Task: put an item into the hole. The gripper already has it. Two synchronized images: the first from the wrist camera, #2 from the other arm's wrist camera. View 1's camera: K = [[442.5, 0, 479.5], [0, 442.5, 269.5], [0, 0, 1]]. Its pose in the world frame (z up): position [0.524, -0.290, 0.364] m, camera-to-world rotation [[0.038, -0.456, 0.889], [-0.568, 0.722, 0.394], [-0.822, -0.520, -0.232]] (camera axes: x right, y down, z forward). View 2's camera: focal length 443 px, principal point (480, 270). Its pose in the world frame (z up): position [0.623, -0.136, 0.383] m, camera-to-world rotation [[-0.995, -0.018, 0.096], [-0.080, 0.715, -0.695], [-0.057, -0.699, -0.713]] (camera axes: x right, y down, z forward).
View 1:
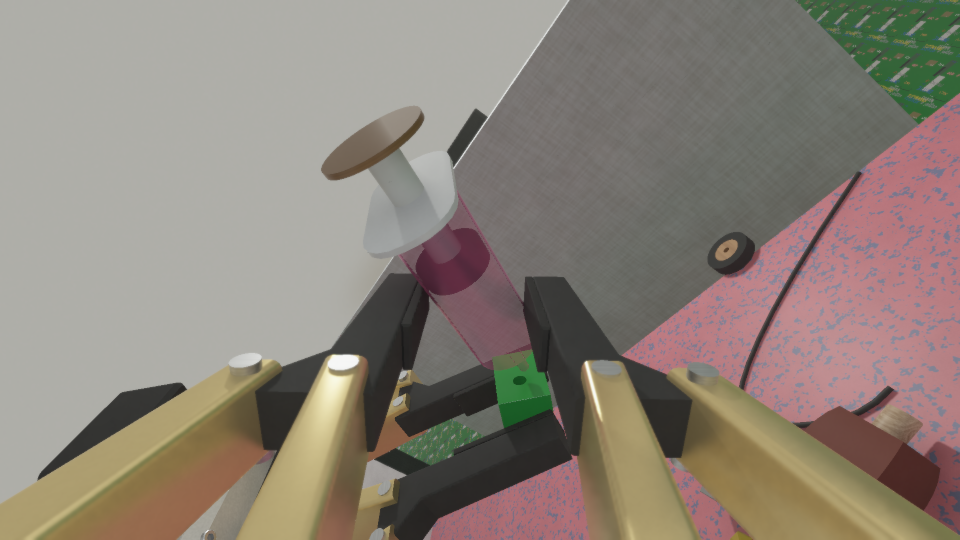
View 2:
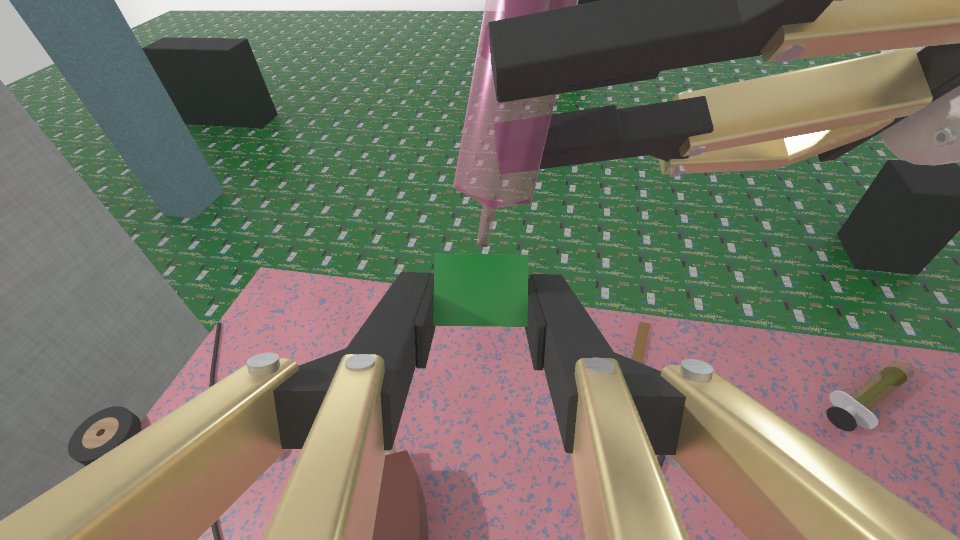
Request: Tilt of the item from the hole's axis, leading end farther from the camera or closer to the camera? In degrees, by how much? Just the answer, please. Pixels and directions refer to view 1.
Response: 11 deg farther

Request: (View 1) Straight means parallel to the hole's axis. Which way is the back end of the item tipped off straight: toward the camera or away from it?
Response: The back end is tipped toward the camera.

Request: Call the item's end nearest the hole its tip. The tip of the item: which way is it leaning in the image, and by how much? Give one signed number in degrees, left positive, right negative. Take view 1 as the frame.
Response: -16°

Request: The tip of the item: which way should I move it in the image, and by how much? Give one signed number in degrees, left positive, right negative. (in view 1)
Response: 16°

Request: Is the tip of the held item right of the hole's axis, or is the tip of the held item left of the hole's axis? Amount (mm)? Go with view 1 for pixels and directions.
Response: 2.3 mm right

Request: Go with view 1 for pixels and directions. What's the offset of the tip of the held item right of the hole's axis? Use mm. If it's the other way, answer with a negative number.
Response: +2.3

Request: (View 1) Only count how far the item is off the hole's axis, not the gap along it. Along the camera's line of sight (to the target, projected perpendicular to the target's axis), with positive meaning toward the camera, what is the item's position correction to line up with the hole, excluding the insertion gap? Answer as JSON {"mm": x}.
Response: {"mm": 2.7}

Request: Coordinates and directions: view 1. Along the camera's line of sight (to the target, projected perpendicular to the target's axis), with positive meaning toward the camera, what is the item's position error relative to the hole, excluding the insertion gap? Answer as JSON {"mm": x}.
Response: {"mm": -2.7}
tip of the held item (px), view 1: (524, 367)
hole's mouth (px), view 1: (519, 380)
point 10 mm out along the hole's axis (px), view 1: (514, 354)
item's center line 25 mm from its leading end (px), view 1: (490, 316)
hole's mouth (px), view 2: (492, 254)
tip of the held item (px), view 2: (482, 245)
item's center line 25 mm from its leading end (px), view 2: (501, 148)
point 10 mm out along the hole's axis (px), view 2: (493, 215)
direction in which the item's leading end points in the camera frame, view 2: [-0.19, 0.93, 0.30]
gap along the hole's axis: 2.4 mm
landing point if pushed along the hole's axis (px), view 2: (481, 254)
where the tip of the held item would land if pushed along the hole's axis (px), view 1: (525, 373)
